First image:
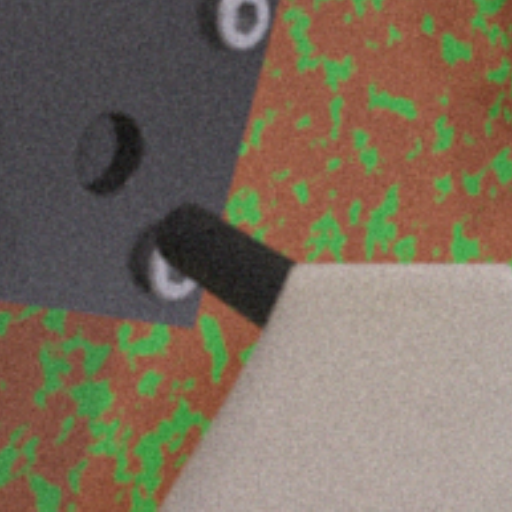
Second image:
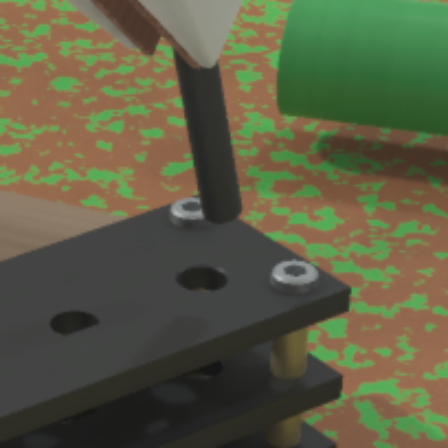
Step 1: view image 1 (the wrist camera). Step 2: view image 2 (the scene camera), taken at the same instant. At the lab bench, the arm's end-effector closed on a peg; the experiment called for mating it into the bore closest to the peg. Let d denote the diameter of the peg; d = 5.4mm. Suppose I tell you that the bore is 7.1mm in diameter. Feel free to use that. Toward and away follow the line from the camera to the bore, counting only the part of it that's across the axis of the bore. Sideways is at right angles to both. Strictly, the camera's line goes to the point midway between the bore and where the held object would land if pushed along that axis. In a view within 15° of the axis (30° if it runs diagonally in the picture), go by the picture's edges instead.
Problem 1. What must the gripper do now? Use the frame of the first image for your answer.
Tilt the peg's rear end 6° toward the top of the picture and 16° further from the camera, pivoting on its tip. Shift the peg 4.6 mm toward the top of the picture. Then push it straight in.
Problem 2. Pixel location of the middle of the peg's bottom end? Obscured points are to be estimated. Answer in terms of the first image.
(183, 234)
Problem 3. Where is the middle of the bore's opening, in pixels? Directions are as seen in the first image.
(110, 154)
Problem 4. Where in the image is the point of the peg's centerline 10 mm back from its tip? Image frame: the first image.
(233, 266)
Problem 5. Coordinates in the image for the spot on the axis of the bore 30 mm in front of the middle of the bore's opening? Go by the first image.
(352, 225)
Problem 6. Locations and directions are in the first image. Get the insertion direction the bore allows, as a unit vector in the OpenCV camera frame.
[-0.71, -0.04, 0.70]
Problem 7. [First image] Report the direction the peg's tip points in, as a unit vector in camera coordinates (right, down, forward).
[-0.47, -0.03, 0.88]
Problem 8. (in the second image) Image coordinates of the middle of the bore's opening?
(202, 278)
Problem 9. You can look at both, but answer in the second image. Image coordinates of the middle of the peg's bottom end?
(222, 213)
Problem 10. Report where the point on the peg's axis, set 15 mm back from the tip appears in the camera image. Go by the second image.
(208, 129)
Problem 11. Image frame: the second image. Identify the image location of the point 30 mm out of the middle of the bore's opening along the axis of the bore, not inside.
(211, 83)
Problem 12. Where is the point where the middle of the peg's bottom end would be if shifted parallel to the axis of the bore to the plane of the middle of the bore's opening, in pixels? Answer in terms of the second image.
(218, 292)
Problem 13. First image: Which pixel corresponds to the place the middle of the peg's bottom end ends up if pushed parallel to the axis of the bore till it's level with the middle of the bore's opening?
(91, 203)
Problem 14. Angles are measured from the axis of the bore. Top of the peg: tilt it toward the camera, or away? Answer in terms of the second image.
Away
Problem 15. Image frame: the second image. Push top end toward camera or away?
away
